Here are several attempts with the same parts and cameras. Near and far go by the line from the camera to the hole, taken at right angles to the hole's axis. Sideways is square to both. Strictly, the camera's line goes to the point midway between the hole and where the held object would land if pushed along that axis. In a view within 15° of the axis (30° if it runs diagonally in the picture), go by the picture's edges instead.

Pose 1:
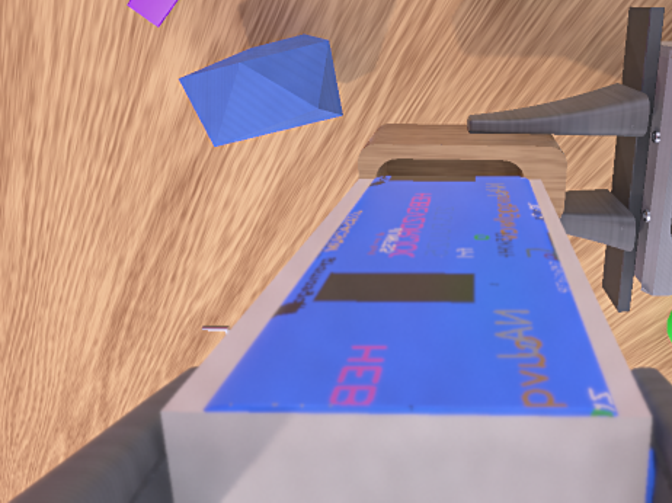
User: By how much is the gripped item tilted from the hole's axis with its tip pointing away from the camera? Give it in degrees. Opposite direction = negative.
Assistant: 4
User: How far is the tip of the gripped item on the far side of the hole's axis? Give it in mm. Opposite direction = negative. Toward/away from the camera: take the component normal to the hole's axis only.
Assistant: -6.8
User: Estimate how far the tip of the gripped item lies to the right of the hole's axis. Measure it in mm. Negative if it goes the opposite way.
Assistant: 1.1
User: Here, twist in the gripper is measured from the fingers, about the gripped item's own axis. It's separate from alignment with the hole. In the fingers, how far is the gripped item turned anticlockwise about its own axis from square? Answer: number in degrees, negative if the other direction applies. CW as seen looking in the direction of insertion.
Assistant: 0
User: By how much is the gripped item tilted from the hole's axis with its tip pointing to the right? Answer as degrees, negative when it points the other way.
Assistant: 1

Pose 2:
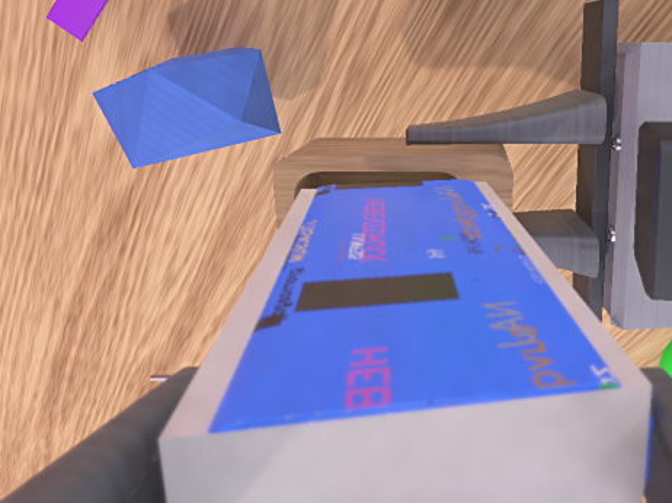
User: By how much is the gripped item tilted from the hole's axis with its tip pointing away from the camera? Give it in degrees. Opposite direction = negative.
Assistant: 5
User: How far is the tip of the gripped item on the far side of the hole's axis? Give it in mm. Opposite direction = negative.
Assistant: -4.2
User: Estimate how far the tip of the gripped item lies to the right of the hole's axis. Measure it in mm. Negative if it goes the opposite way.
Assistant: 7.0
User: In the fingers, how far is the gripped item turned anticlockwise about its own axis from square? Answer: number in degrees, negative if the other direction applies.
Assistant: 0
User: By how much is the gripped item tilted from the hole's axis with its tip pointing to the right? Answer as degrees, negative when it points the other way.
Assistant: -8
